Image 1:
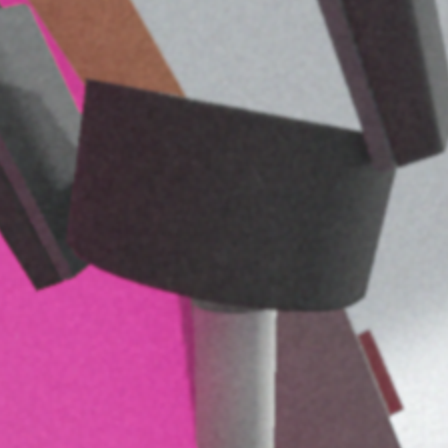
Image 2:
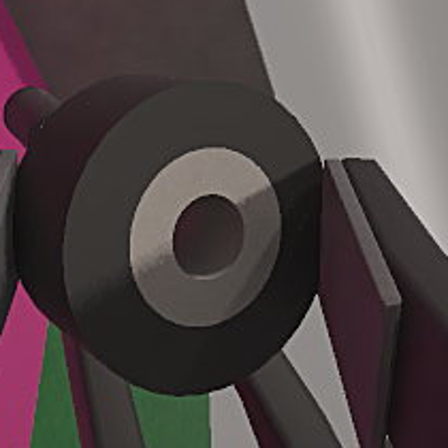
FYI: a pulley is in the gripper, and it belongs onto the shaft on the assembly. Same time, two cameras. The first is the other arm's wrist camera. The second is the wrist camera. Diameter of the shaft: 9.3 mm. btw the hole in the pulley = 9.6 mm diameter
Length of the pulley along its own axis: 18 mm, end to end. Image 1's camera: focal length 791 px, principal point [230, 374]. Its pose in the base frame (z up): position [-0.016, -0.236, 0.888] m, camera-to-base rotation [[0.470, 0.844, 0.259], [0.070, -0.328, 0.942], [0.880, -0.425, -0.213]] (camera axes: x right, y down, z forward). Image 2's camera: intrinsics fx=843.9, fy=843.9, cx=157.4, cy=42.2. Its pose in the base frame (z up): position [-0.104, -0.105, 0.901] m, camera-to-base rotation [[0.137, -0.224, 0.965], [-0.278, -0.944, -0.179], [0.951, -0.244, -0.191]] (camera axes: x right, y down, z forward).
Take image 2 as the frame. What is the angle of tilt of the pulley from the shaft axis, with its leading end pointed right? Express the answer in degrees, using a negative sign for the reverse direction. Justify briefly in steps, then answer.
Leading end at [135, 207]
10 mm back along its center line: [173, 222]
If it were straight, that would be at [160, 229]
The difference has a component of 13.3 px right
At about 7.88 px/mm, that's 13.3 / 7.88 = 1.7 mm
Its back end leans asin(1.7 / 10) = 10° that way, so its leading end points left
=> -10

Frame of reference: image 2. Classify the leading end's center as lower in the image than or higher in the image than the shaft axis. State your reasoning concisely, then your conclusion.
Leading end at [135, 207], shaft at [151, 220]
Gap along the axis ≈ 3.2 mm
Pushed straight on, it lands at [128, 201]
Its miss has a component of 22.0 px up in the image
Scale that way ≈ 7.23 px/mm
Offset = 22.0 / 7.23 = 3.0 mm
=> Higher

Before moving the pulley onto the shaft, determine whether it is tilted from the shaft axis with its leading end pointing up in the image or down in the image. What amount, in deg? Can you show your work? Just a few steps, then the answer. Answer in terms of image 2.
Leading end at [135, 207]
10 mm back along its center line: [173, 222]
If it were straight, that would be at [160, 229]
The difference has a component of 5.5 px up in the image
At about 8.13 px/mm, that's 5.5 / 8.13 = 0.7 mm
Its back end leans asin(0.7 / 10) = 4° that way, so its leading end points down in the image
=> Down, 4 degrees

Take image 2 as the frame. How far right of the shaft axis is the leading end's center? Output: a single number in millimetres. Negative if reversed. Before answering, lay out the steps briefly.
Leading end at [135, 207], shaft at [151, 220]
Gap along the axis ≈ 3.2 mm
Pushed straight on, it lands at [128, 201]
Its miss has a component of 23.8 px left
Scale that way ≈ 7.07 px/mm
Offset = 23.8 / 7.07 = 3.4 mm
=> -3.4
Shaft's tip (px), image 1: [234, 303]
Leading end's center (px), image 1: [217, 268]
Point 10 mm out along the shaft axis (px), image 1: [235, 215]
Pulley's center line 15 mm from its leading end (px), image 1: [240, 138]
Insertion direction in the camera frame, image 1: [0.00, 0.94, 0.33]
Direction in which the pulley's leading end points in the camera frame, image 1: [-0.18, 0.93, 0.32]
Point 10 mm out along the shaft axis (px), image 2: [177, 243]
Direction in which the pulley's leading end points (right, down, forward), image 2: [-0.48, -0.01, 0.88]
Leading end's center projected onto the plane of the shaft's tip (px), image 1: [217, 295]

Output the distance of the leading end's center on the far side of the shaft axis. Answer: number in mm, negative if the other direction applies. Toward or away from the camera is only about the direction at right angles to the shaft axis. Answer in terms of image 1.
4.1

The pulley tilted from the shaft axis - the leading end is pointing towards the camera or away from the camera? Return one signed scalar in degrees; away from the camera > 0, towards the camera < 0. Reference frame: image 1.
0

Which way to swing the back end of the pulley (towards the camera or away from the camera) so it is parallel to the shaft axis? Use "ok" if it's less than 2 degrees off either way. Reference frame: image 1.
ok
